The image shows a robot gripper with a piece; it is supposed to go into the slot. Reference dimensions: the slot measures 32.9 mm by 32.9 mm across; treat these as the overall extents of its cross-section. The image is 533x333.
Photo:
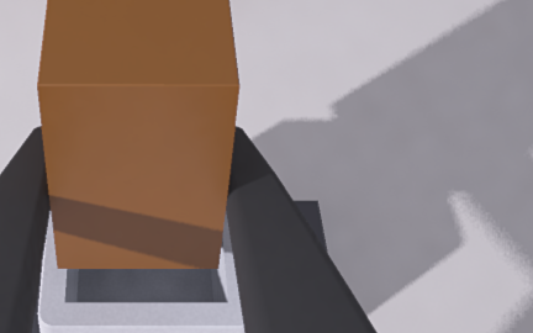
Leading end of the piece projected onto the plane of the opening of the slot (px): (138, 223)
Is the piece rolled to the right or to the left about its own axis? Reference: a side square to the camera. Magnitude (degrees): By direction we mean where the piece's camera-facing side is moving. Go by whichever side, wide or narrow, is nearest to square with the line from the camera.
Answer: 0°
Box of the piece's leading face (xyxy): [57, 143, 218, 269]
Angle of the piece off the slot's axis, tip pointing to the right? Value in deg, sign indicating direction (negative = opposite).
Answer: 0
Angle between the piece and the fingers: 71°
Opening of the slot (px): (145, 232)
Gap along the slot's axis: 7.5 mm
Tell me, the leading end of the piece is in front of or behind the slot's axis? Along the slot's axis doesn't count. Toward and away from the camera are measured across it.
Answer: Behind
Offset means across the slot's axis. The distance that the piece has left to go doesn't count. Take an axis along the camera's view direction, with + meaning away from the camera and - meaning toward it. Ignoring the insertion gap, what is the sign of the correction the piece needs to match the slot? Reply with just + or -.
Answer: -
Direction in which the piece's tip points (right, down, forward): [0.00, 0.75, 0.67]
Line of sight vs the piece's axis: 36°
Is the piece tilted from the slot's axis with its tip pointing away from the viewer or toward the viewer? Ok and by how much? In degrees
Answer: 0°
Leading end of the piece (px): (138, 202)
